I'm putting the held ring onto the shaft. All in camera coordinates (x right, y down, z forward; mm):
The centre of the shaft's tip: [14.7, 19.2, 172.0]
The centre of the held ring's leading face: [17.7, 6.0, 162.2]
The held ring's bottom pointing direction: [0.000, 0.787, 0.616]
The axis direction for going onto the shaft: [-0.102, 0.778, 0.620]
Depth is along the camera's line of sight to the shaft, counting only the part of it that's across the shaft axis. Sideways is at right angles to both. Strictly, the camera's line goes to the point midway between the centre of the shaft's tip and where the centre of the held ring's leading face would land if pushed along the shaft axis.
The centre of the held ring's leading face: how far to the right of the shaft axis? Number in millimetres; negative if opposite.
+1.2
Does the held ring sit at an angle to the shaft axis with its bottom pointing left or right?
Right
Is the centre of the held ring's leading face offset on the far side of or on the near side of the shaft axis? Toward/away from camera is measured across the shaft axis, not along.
Far side
